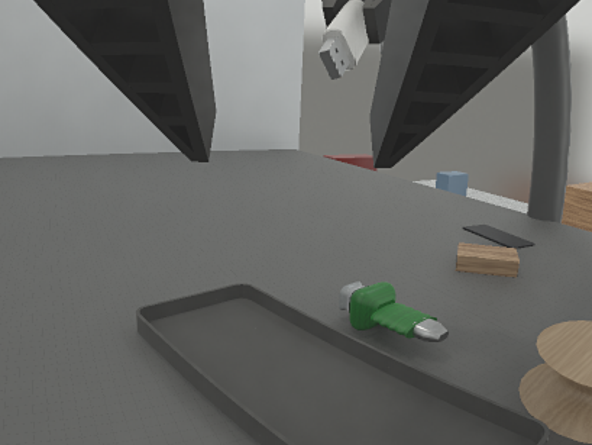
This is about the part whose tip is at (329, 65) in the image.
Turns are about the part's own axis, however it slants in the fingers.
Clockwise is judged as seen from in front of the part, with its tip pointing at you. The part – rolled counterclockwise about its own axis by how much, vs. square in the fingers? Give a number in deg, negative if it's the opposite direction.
18
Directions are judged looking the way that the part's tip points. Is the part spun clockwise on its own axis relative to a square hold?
Yes
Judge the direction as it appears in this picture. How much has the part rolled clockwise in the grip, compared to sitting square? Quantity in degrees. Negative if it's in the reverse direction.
-18
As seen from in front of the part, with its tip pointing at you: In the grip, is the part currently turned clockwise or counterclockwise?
Counterclockwise
